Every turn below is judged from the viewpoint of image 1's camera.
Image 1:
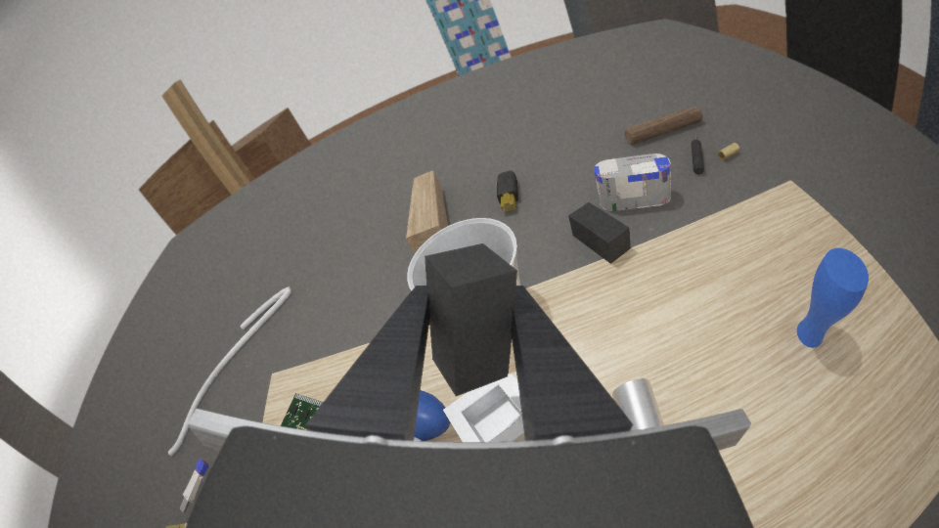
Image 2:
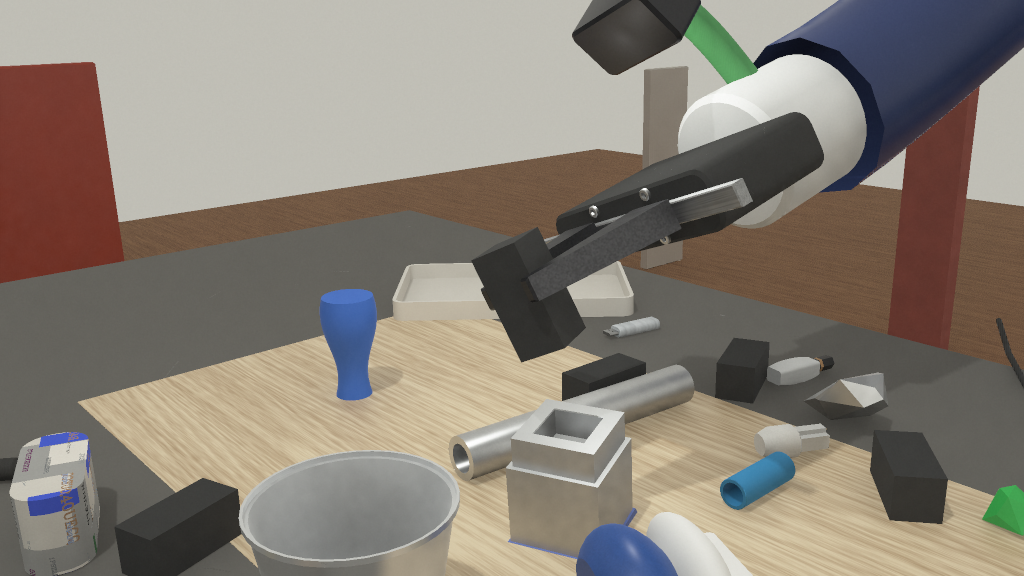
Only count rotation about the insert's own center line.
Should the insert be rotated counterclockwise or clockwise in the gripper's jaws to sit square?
Clockwise
